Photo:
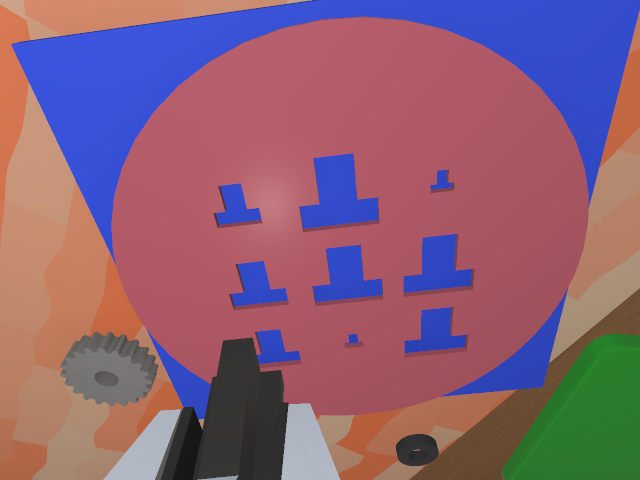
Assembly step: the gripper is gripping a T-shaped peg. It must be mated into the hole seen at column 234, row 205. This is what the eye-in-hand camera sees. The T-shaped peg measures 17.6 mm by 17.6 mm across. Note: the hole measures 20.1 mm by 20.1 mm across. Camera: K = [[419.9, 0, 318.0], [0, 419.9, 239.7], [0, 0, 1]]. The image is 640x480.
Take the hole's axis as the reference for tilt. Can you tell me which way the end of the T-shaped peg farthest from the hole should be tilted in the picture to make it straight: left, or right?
Left
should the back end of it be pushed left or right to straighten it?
left
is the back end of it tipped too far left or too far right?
right
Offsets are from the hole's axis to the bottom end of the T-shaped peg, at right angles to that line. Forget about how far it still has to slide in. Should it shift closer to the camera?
No
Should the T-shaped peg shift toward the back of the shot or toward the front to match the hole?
Toward the back
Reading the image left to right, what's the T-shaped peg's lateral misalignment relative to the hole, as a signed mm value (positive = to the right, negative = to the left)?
+14 mm
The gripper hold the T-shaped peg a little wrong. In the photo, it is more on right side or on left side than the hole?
Right side
